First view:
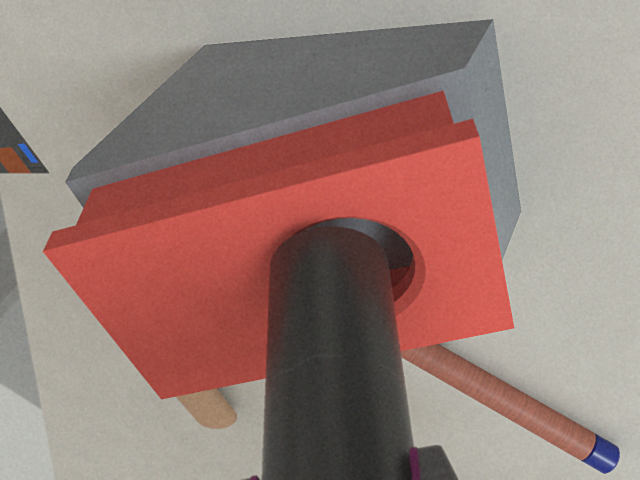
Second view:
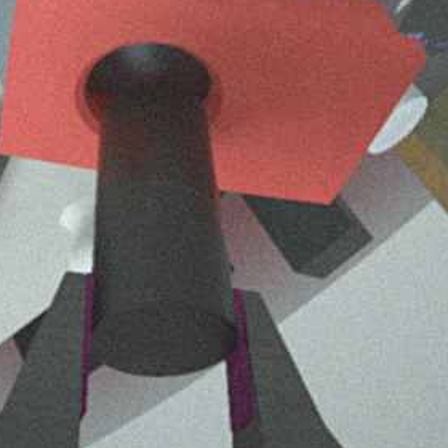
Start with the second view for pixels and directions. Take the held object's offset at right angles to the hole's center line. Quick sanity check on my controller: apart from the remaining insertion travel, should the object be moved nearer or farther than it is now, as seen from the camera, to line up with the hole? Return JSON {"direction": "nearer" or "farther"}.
{"direction": "nearer"}
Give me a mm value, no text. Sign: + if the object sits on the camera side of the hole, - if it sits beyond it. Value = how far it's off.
-6
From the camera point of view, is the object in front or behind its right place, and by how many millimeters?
Behind, 6 mm
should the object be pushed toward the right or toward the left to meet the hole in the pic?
toward the left
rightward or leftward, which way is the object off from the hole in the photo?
rightward
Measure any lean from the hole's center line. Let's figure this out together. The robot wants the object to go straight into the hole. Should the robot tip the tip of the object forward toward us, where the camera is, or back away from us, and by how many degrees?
Forward toward us, 5 degrees.
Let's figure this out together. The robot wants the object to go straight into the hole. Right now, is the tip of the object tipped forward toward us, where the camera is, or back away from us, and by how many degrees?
Back away from us, 5 degrees.
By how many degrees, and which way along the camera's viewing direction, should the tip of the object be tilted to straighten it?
5° toward the camera
